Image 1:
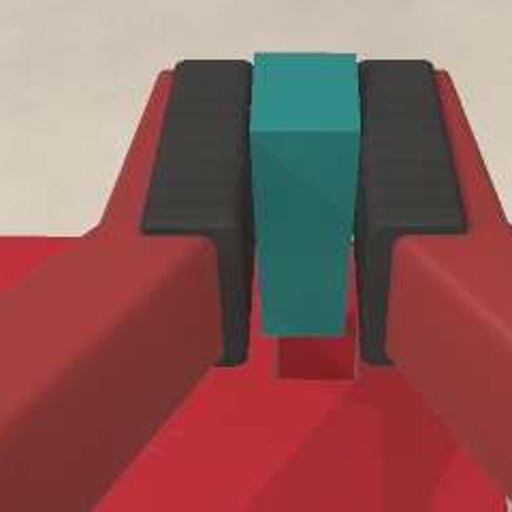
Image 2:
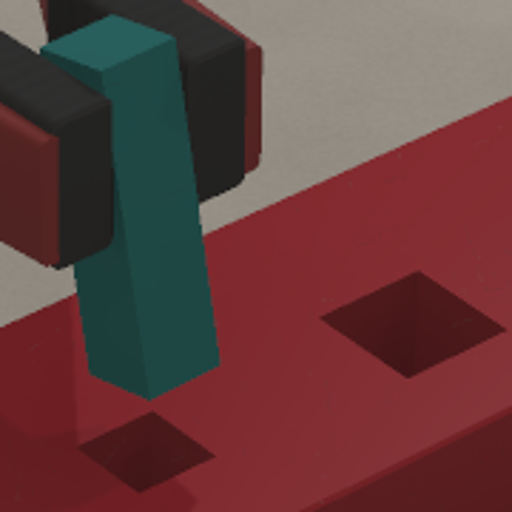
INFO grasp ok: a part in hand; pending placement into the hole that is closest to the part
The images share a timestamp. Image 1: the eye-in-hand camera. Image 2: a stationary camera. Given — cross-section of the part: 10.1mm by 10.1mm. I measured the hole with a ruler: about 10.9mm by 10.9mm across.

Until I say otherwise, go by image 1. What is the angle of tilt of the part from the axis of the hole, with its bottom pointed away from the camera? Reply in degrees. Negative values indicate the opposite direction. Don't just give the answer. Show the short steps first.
If it were straight, the part would be seen about 41° from end-on
It's seen about 30° from end-on
Its rear end leans 41 - 30 = 11° closer to the camera, so its bottom points farther from the camera
Answer: 11

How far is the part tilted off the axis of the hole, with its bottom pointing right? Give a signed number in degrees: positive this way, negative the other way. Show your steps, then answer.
Bottom at (302, 297)
30 mm back along its center line: (304, 146)
If it were straight, that would be at (302, 107)
The difference has a component of 2.8 px right
At about 9.56 px/mm, that's 2.8 / 9.56 = 0.3 mm
Its rear end leans asin(0.3 / 30) = 1° that way, so its bottom points left
Answer: -1

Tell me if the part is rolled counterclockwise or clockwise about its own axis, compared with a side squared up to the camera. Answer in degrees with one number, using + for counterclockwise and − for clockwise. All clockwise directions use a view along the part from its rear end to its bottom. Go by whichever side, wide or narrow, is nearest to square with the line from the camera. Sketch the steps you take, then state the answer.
Across its bottom, its midline runs from (262, 297) to (343, 297)
Square to the camera, that would run from (262, 297) to (343, 298)
So it's rolled about 1° counterclockwise
Answer: 1

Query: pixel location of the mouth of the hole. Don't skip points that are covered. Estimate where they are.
(316, 343)

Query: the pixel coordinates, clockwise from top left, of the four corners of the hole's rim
(277, 310), (356, 311), (359, 380), (273, 378)

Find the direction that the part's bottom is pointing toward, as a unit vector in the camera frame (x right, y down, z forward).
[-0.02, 0.72, 0.70]

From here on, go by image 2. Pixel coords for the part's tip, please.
(155, 369)

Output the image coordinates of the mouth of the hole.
(145, 451)

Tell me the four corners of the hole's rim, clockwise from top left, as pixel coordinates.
(75, 447), (152, 410), (216, 456), (139, 493)

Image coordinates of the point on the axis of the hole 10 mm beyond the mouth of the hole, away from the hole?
(146, 376)

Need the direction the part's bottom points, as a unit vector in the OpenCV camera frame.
[0.09, 0.83, 0.55]

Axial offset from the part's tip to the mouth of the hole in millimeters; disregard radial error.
9.7 mm

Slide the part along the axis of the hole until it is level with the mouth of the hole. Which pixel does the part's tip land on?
(154, 442)

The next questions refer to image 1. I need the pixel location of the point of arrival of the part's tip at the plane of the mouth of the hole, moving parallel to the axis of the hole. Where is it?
(302, 347)

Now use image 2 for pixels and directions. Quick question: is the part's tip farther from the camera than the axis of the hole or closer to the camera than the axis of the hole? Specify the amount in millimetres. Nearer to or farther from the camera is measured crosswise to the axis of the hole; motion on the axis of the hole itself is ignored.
1.7 mm farther

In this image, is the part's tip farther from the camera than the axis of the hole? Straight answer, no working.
Yes
